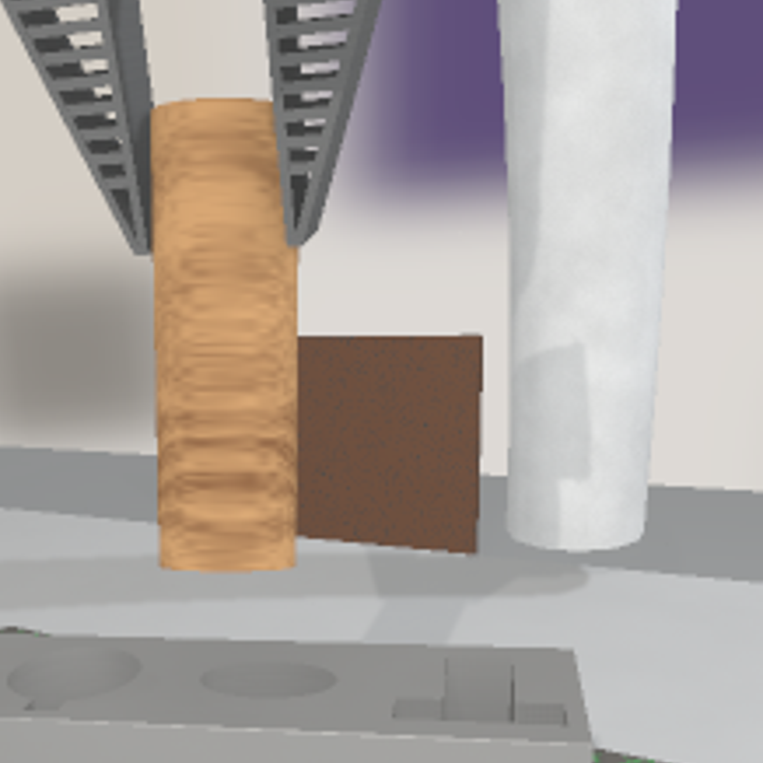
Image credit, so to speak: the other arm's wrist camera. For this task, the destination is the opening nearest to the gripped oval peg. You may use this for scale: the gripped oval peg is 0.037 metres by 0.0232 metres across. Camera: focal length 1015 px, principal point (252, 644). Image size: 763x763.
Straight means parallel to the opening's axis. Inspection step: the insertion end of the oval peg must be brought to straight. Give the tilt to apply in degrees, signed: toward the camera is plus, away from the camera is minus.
-10°

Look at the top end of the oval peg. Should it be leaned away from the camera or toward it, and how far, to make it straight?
Toward the camera, 10 degrees

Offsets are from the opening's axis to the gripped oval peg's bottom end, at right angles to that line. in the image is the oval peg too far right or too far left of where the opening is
too far left

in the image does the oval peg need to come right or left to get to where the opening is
right

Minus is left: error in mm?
-9.2 mm

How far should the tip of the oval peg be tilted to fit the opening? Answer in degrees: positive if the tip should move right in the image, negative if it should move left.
+3°

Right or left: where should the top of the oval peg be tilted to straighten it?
left

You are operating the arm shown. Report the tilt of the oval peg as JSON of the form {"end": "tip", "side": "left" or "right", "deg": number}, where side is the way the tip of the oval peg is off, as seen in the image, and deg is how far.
{"end": "tip", "side": "left", "deg": 3}
